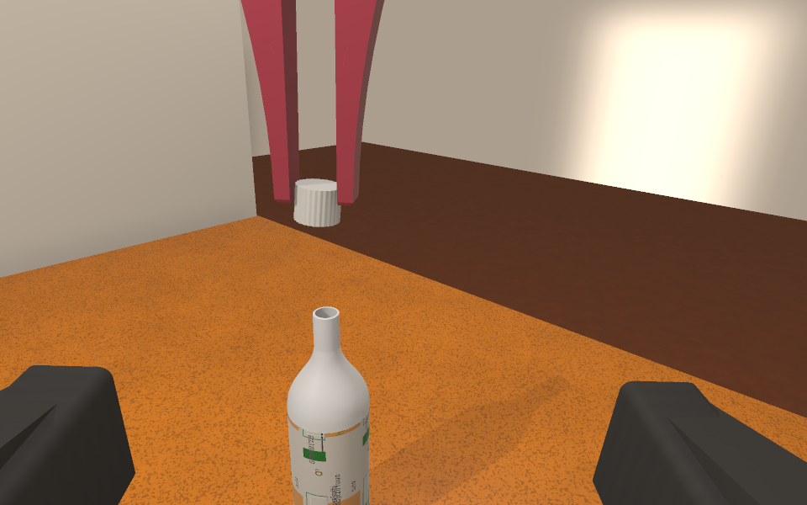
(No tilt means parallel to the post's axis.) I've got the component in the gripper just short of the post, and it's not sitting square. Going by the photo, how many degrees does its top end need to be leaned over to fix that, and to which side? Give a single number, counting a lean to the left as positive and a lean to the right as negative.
5°

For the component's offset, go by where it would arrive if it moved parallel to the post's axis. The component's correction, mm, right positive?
2.4 mm

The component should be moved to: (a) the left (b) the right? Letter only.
b
